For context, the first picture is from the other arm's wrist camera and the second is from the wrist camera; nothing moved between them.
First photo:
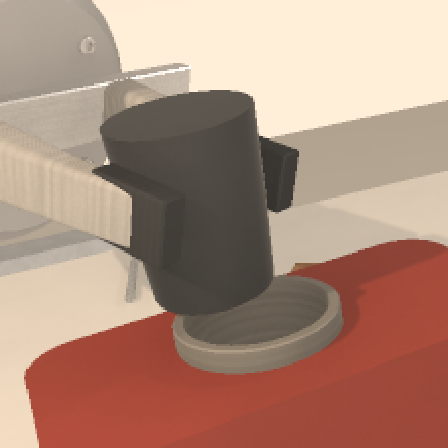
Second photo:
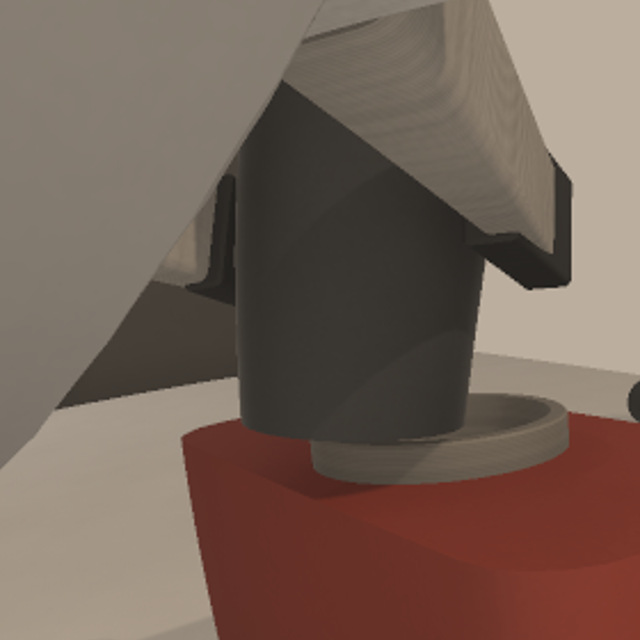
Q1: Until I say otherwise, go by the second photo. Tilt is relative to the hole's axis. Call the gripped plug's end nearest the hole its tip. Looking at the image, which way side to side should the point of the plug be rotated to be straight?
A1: Right
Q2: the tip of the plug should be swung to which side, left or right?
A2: right
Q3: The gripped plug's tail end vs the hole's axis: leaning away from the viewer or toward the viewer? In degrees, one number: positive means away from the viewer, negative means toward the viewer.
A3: 1
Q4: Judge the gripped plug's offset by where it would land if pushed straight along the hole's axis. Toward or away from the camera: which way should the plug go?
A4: Away from the camera
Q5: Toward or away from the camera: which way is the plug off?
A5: Toward the camera
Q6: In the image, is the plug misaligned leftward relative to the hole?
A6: Yes
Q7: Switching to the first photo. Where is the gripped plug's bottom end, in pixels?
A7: (213, 281)
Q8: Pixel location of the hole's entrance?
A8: (255, 309)
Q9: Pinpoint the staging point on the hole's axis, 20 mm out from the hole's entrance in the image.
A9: (240, 223)
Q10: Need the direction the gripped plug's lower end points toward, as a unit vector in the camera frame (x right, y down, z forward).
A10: [0.16, 0.90, 0.39]
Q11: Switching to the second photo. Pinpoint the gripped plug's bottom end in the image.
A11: (352, 419)
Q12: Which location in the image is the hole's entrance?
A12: (437, 415)
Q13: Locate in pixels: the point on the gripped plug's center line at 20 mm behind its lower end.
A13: (360, 259)
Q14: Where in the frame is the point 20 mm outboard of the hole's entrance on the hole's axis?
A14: (429, 273)
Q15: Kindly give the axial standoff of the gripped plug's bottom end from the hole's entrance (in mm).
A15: 2.7
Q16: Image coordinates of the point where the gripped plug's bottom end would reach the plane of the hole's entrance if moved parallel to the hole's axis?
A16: (355, 440)
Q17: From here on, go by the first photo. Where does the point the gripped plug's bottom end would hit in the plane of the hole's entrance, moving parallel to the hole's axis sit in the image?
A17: (215, 291)
